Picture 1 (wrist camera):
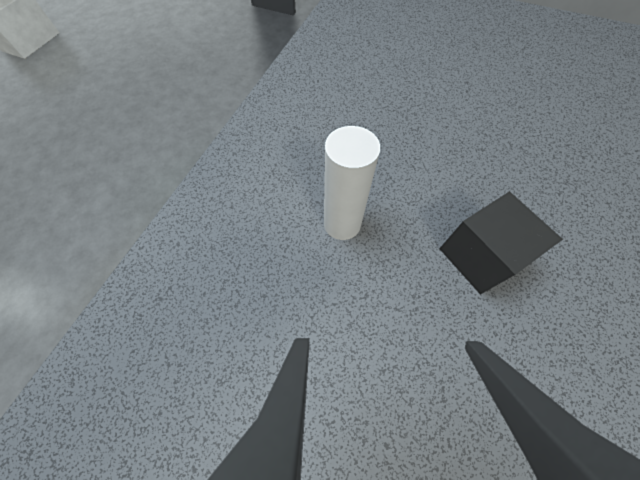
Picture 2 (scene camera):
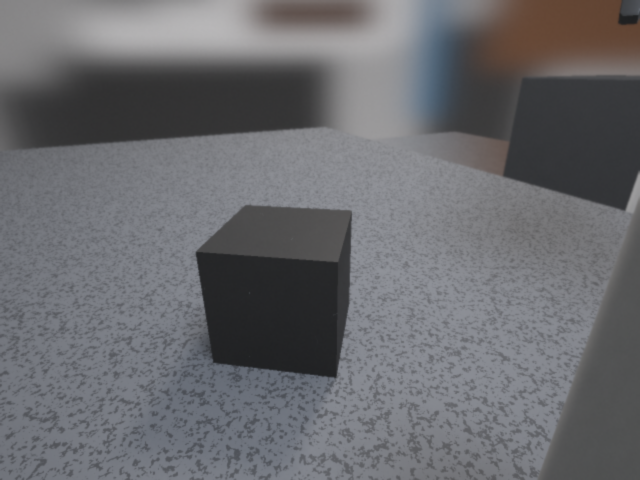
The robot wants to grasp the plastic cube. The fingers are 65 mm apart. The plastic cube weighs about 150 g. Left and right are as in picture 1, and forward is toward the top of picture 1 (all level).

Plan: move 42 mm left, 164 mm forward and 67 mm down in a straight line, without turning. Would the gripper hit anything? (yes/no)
yes
